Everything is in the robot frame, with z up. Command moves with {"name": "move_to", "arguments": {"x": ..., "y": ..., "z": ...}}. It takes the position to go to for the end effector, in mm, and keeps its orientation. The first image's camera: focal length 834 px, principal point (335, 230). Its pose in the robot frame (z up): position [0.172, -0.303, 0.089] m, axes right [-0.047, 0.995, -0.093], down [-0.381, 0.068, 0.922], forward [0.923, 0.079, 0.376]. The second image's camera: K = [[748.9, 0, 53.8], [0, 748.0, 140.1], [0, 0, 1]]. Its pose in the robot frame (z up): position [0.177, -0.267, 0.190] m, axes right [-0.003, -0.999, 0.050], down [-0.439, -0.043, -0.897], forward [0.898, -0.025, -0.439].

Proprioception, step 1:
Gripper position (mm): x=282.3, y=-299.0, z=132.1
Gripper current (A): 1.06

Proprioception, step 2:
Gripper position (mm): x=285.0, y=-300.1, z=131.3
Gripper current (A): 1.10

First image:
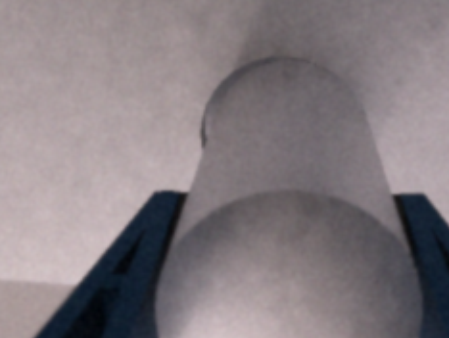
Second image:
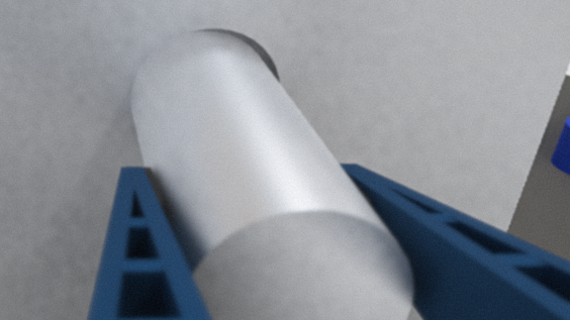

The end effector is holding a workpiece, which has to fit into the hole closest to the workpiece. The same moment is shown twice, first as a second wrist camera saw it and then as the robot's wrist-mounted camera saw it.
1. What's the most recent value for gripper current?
1.10 A

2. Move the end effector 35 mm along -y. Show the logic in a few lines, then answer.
Now at x=285.0, y=-300.1, z=131.3
Move by x=0.0, y=-35.0, z=0.0
x: 285.0 + 0.0 = 285.0
y: -300.1 - 35.0 = -335.1
z: 131.3 + 0.0 = 131.3
Final answer: {"name": "move_to", "arguments": {"x": 285.0, "y": -335.1, "z": 131.3}}
